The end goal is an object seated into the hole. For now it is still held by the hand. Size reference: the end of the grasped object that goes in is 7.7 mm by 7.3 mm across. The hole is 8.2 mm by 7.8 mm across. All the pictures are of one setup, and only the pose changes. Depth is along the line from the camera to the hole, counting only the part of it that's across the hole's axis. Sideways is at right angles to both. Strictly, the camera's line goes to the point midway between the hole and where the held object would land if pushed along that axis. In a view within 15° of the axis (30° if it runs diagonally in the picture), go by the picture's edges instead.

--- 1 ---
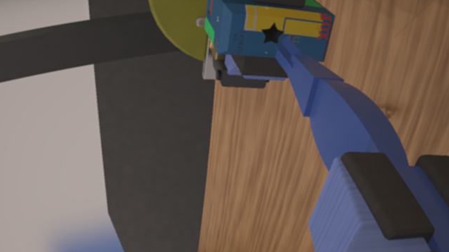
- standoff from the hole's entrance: 11.3 mm

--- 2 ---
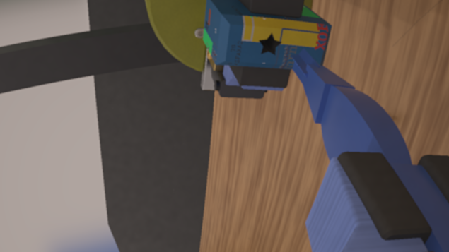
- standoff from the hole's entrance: 11.5 mm

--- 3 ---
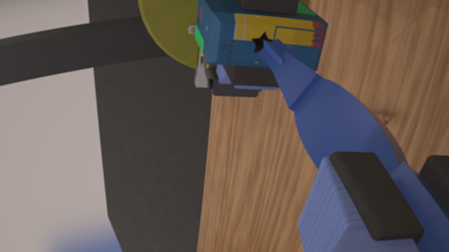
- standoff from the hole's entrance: 7.4 mm

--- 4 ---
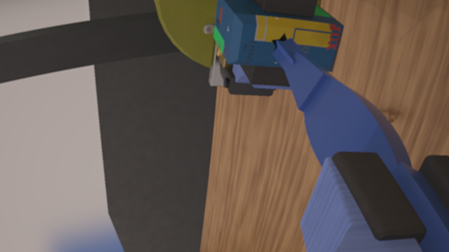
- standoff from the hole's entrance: 9.7 mm

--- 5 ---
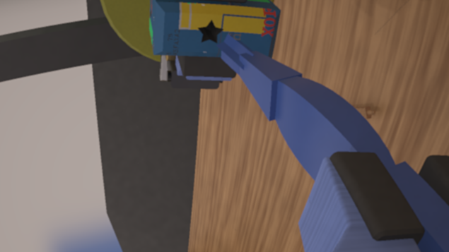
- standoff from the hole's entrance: 10.4 mm

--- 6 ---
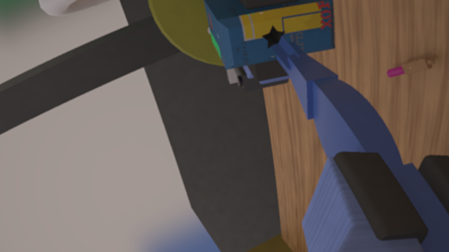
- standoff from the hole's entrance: 8.5 mm

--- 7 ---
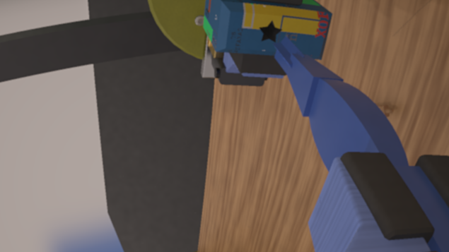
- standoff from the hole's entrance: 12.9 mm

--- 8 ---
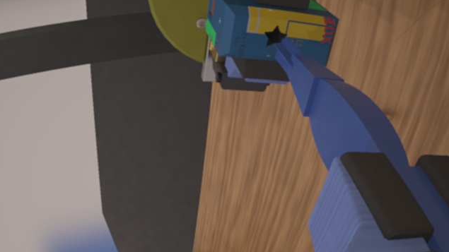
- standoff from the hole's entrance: 8.4 mm
